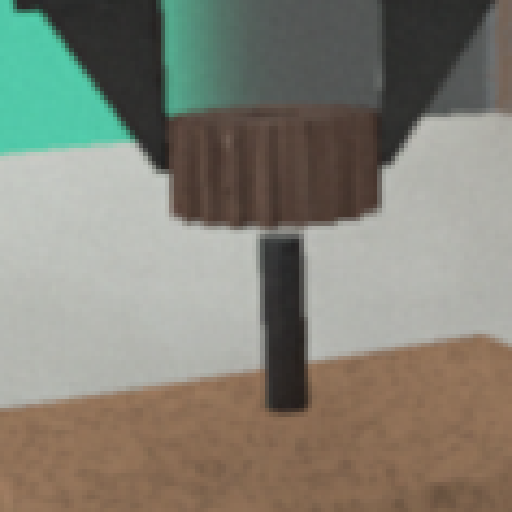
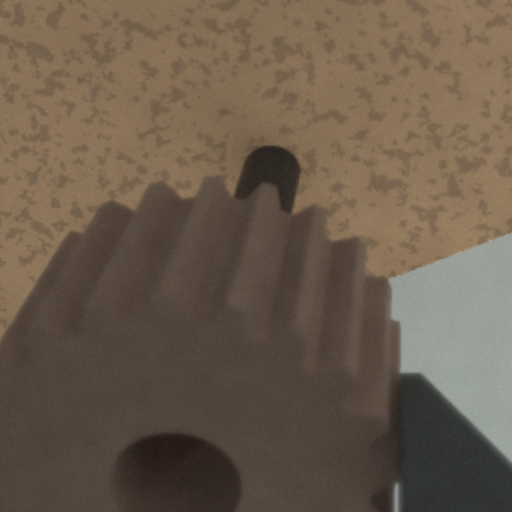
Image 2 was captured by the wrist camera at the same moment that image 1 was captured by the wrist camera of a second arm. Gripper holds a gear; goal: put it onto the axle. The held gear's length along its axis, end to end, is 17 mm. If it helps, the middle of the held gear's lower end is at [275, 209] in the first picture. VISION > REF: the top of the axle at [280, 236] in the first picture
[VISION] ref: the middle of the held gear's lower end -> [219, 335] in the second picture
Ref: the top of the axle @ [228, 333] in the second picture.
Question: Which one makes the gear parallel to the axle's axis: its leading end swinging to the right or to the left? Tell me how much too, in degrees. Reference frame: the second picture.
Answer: left, 0.4°

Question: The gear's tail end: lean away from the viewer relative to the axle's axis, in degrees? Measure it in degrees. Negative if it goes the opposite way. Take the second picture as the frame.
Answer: -0.6

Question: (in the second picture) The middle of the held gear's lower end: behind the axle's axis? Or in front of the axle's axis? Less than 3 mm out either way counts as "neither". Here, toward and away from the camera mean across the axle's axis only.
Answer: in front

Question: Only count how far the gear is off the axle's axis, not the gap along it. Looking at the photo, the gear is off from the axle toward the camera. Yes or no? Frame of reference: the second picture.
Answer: Yes
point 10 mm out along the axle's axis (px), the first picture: [278, 181]
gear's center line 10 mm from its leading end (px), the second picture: [196, 414]
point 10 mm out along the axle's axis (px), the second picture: [208, 407]
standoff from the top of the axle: 5.7 mm
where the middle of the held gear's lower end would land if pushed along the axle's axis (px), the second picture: [229, 297]
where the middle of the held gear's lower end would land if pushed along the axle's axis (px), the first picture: [277, 241]

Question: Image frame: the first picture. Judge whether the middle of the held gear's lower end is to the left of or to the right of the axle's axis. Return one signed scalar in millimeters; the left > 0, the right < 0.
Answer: 0.7

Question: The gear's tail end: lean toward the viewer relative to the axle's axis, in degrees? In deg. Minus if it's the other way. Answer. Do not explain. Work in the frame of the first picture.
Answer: 0.7
